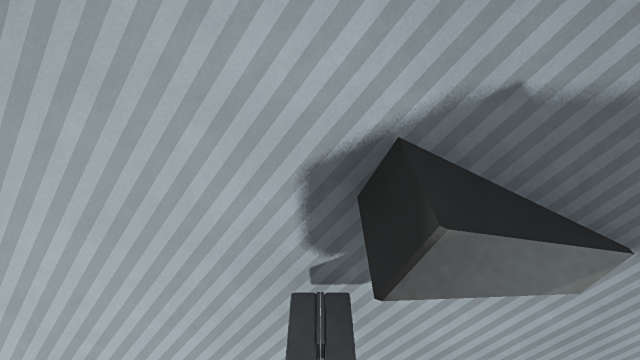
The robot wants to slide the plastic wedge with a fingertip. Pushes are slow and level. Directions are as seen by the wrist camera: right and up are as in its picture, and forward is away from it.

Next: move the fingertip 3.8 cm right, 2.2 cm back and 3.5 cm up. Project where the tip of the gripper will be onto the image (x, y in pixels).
(452, 206)

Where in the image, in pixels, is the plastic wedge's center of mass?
(484, 236)

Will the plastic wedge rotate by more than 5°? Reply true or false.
true
